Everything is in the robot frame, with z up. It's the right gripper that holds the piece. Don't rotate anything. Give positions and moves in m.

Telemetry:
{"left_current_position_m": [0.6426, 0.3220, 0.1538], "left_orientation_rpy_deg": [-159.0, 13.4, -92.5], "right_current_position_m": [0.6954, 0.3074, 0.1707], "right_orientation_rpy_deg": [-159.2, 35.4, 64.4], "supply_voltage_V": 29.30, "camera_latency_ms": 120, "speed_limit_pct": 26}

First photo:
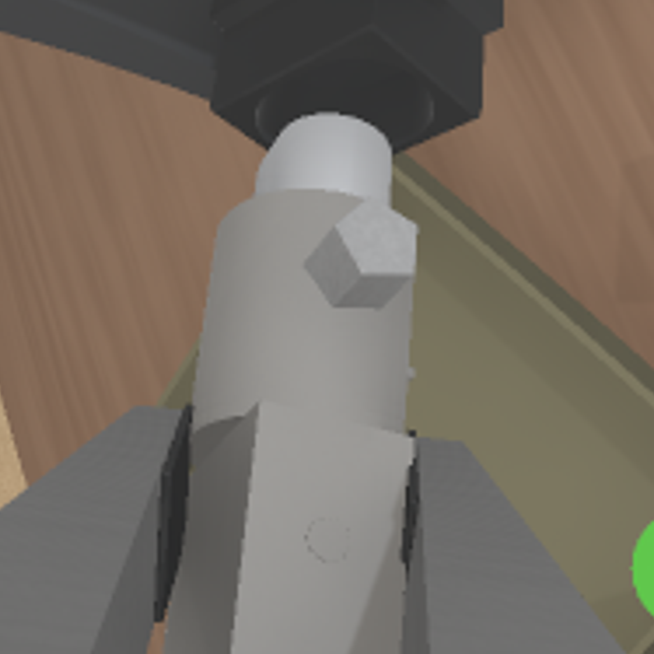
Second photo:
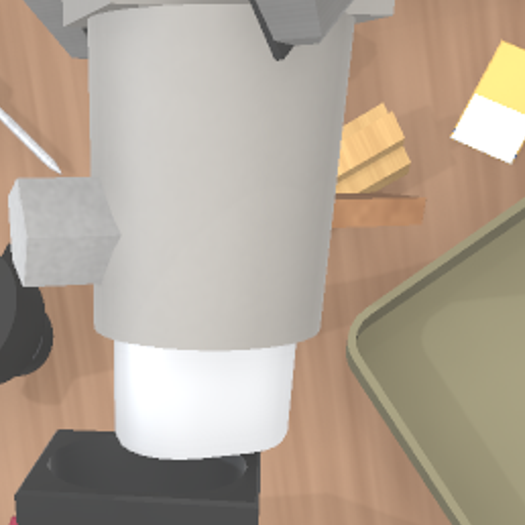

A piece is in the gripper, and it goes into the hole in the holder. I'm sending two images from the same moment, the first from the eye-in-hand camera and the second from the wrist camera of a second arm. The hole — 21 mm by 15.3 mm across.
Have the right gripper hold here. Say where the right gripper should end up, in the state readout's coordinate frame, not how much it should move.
[0.6954, 0.3074, 0.1707]
